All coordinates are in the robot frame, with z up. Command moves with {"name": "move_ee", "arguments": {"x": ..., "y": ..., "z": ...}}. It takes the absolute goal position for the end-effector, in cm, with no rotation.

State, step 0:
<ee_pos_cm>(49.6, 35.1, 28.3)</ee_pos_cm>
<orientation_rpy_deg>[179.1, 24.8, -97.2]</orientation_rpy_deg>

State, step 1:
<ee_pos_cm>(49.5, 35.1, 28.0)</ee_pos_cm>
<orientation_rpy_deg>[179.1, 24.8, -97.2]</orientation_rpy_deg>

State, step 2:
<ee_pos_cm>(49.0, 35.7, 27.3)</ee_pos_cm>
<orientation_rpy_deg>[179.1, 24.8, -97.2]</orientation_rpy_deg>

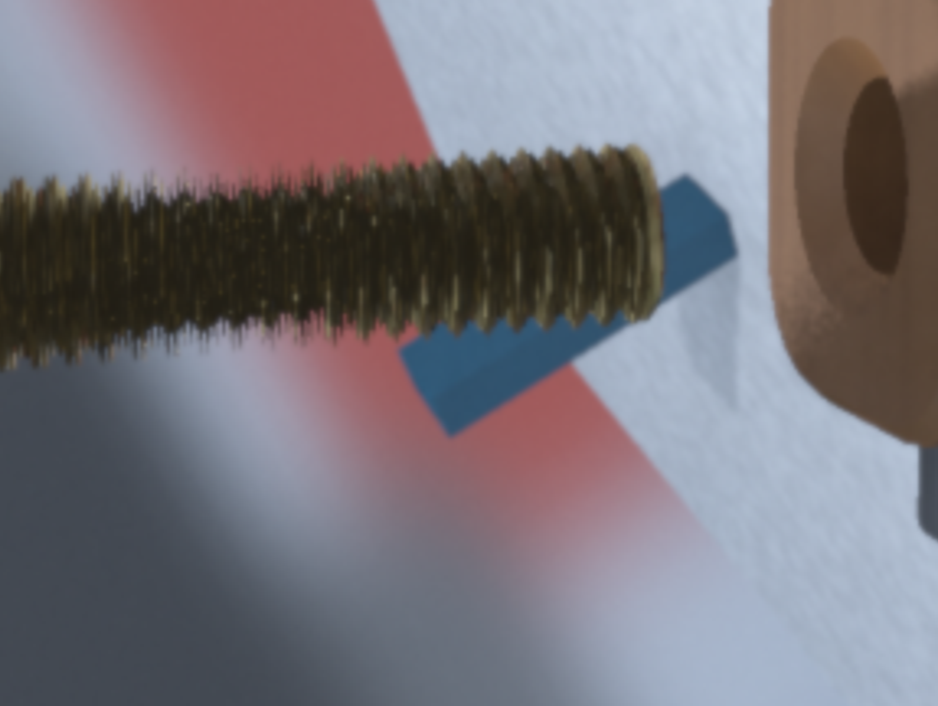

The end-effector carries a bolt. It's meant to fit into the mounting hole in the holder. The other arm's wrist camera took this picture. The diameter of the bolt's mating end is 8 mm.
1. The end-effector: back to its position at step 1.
{"name": "move_ee", "arguments": {"x": 49.5, "y": 35.1, "z": 28.0}}
